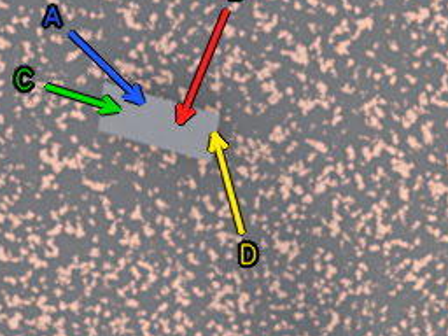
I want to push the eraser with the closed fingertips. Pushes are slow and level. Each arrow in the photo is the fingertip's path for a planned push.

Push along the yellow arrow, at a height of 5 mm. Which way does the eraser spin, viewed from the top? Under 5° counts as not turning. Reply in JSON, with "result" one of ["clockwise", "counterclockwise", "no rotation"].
{"result": "counterclockwise"}
